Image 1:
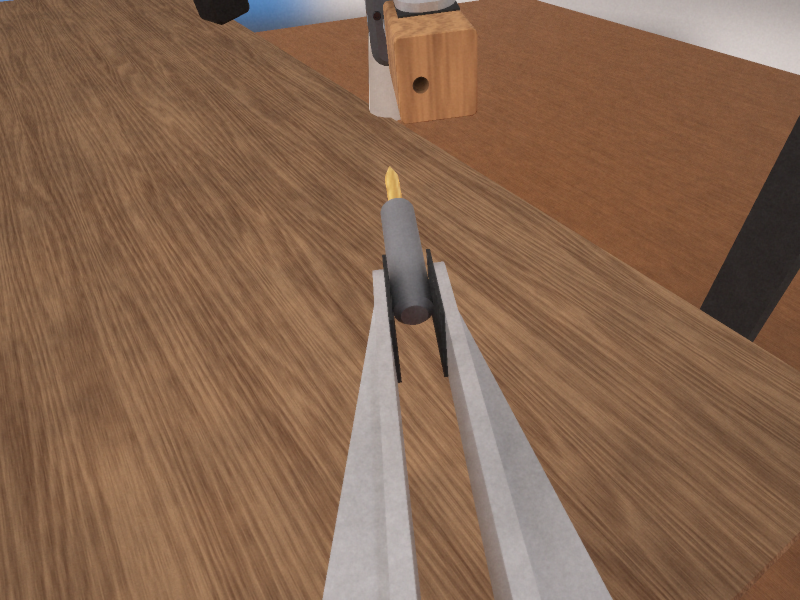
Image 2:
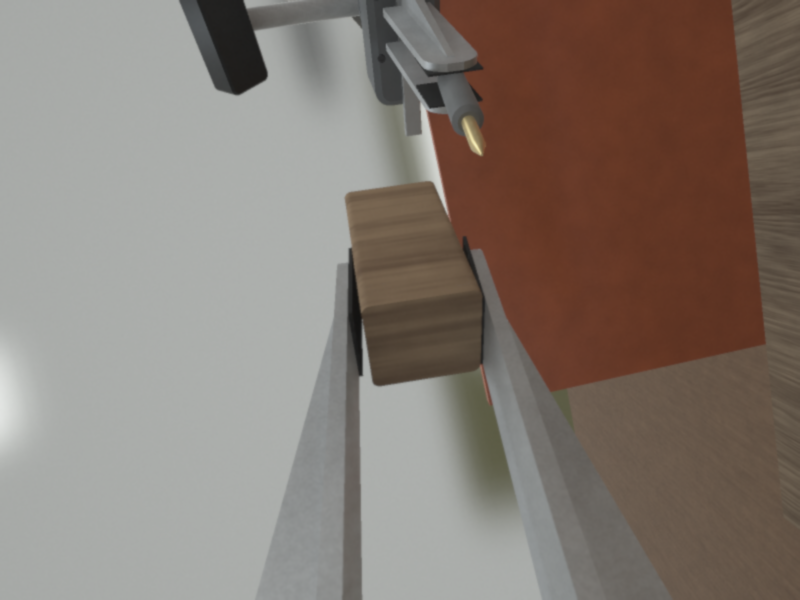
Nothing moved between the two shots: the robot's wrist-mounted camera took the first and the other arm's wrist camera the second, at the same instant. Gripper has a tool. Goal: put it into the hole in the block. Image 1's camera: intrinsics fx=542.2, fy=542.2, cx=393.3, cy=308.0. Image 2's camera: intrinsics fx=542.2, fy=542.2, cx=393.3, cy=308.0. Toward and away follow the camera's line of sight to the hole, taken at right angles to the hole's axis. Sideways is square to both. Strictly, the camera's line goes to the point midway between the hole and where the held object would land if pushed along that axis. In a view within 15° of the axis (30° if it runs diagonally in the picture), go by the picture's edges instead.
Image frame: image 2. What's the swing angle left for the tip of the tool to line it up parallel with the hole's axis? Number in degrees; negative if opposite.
-5
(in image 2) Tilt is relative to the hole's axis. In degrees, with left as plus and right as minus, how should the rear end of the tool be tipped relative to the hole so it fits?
+5°
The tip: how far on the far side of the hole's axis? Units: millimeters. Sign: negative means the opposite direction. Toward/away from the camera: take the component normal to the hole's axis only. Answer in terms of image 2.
-3.6
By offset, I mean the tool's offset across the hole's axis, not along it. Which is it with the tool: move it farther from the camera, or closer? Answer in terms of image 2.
Move it farther from the camera, 3.6 mm.
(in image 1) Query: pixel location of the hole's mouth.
(420, 85)
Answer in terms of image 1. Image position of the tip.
(389, 167)
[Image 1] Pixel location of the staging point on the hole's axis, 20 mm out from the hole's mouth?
(427, 104)
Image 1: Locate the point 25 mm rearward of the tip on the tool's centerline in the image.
(395, 202)
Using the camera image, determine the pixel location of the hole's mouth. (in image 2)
(395, 207)
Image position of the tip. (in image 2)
(481, 155)
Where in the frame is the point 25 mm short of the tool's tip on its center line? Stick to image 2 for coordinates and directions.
(470, 126)
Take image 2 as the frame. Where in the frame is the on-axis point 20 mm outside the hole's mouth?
(388, 181)
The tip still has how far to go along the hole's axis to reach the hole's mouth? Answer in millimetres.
0.2 mm
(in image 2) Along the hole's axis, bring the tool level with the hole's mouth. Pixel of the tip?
(482, 155)
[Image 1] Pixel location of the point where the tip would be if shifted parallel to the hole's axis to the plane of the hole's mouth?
(389, 166)
